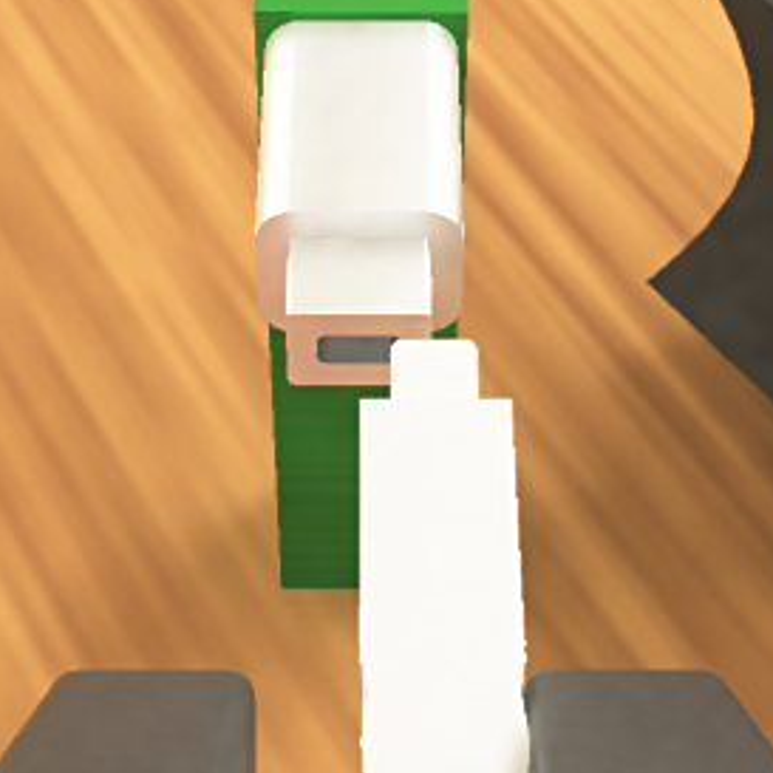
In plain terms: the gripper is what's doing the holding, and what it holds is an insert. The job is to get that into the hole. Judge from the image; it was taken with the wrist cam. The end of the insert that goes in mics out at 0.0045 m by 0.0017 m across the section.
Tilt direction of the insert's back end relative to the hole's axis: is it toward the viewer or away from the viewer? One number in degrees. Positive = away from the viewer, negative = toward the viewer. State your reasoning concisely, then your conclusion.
Tip at [433, 351]
20 mm back along its center line: [440, 646]
If it were straight, that would be at [439, 646]
The difference has a component of 0.2 px toward the viewer
At about 13.72 px/mm, that's 0.2 / 13.72 = 0.0 mm
Its back end leans asin(0.0 / 20) = 0° that way
=> 0

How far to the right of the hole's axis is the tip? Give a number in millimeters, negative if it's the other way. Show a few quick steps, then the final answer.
Tip at [433, 351], hole at [358, 349]
Gap along the axis ≈ 9.7 mm
Pushed straight in, it lands at [430, 229]
Its miss has a component of 72.5 px to the right
Scale that way ≈ 17.71 px/mm
Offset = 72.5 / 17.71 = 4.1 mm
=> 4.1

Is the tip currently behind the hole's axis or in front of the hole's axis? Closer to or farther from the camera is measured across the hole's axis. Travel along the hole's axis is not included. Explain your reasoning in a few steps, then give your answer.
Tip at [433, 351], hole at [358, 349]
Gap along the axis ≈ 9.7 mm
Pushed straight in, it lands at [430, 229]
Its miss has a component of 119.2 px toward the viewer
Scale that way ≈ 13.39 px/mm
Offset = 119.2 / 13.39 = 8.9 mm
=> in front

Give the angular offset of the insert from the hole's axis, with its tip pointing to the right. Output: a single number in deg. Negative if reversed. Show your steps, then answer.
Tip at [433, 351]
20 mm back along its center line: [440, 646]
If it were straight, that would be at [439, 646]
The difference has a component of 0.7 px to the right
At about 21.52 px/mm, that's 0.7 / 21.52 = 0.0 mm
Its back end leans asin(0.0 / 20) = 0° that way
=> 0
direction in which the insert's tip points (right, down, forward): [0.00, -0.76, 0.65]
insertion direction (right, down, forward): [0.00, -0.76, 0.65]
